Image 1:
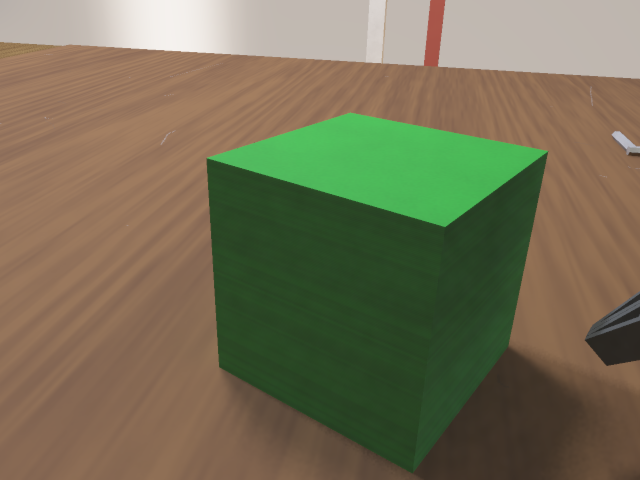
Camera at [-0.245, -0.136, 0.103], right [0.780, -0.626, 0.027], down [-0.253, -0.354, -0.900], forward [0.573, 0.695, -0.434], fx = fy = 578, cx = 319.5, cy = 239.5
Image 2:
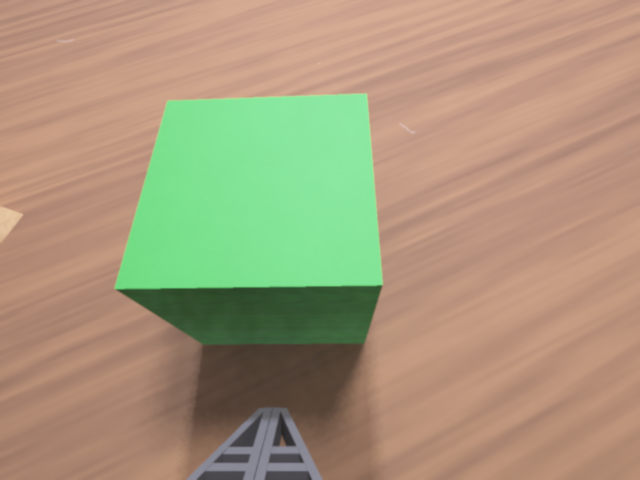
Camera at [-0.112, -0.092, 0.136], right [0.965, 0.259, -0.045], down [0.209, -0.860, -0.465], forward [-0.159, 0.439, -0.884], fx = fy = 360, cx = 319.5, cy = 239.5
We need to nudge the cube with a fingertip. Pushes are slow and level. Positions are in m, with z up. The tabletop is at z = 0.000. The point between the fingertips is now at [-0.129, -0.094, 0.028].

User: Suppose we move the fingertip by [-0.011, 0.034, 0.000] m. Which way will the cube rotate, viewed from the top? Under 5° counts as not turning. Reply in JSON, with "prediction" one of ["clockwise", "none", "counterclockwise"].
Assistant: {"prediction": "none"}
